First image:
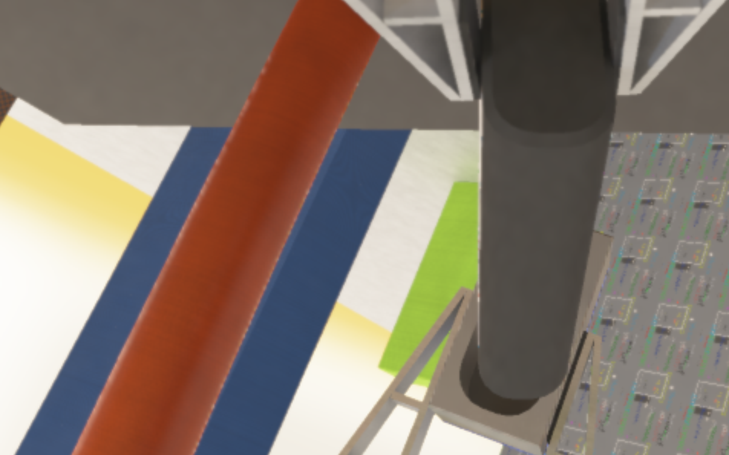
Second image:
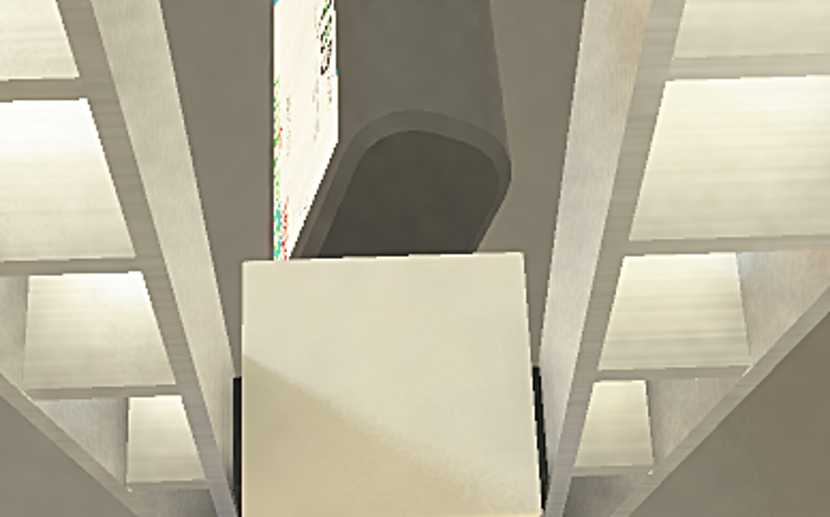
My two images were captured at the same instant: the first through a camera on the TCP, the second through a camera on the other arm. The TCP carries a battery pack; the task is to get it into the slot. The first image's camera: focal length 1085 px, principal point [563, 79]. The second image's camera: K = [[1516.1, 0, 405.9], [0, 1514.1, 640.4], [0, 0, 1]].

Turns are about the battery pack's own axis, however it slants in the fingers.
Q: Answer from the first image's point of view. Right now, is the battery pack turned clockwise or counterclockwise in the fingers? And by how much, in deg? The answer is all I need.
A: counterclockwise, 1°

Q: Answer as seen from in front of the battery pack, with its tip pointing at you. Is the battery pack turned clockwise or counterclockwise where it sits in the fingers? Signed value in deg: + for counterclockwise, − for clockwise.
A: -1

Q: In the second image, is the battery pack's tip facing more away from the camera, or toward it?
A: toward
